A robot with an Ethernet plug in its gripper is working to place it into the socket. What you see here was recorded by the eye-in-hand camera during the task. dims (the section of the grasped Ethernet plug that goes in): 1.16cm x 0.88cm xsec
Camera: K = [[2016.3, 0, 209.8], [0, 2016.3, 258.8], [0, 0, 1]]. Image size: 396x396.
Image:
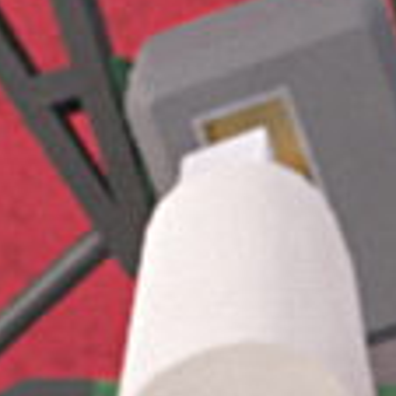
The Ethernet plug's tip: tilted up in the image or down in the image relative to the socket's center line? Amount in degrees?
0 deg
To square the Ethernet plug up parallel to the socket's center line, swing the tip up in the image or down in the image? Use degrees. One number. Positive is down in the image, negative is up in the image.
0
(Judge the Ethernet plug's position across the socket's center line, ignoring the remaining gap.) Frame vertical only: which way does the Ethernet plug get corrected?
Toward the bottom
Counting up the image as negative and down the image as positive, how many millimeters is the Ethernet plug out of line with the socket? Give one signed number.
-1 mm
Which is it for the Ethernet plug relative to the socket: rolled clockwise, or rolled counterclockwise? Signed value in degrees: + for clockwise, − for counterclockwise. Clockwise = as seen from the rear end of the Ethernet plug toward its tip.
-1
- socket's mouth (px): (266, 175)
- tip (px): (250, 209)
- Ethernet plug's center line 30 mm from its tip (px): (251, 338)
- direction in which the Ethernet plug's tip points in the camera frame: [0.02, -0.30, 0.95]
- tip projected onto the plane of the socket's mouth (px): (250, 165)
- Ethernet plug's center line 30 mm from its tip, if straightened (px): (251, 338)
